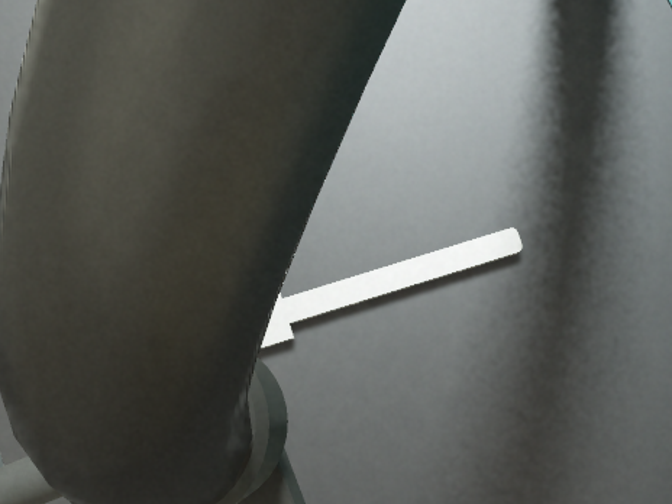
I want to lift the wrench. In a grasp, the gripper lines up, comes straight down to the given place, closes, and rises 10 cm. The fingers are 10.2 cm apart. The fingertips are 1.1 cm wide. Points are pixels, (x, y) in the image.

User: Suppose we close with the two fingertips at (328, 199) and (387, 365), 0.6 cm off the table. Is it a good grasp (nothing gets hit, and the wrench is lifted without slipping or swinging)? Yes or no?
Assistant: Yes
